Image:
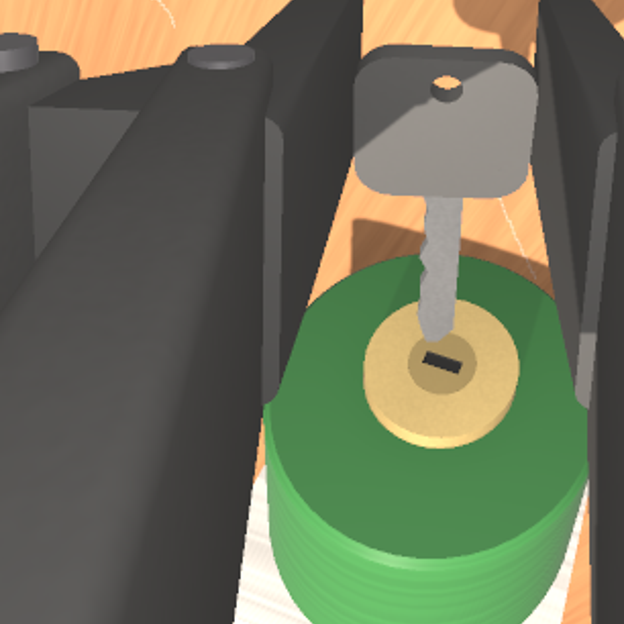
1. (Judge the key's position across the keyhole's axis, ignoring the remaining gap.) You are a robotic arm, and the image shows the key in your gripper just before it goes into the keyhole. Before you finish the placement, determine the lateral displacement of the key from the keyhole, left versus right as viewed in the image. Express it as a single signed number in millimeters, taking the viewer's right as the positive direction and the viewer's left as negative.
-2.1 mm
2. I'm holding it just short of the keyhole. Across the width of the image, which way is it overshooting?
To the left.
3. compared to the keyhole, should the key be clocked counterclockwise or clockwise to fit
clockwise
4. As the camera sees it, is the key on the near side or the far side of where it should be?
the near side
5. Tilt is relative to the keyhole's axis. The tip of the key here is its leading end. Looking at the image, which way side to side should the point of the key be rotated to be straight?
Left
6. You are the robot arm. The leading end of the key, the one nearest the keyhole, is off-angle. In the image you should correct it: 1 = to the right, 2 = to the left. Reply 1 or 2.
2
